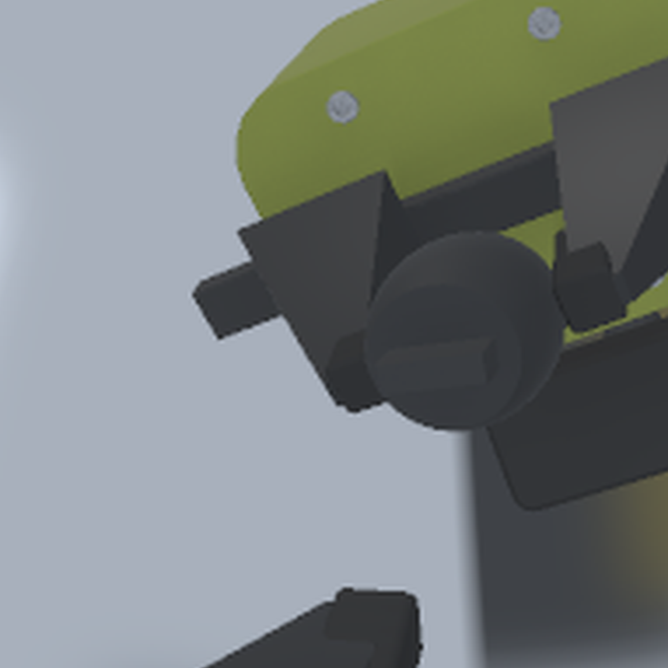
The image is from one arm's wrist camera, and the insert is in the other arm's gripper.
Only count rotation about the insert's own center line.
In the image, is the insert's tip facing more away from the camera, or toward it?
toward
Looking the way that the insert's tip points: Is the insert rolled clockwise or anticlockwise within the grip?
anticlockwise
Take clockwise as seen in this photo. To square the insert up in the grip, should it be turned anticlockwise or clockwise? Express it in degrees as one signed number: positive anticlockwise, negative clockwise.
12
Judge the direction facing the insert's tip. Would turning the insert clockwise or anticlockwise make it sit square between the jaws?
anticlockwise
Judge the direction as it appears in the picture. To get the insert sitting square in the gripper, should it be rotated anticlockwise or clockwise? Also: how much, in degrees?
anticlockwise, 12 degrees
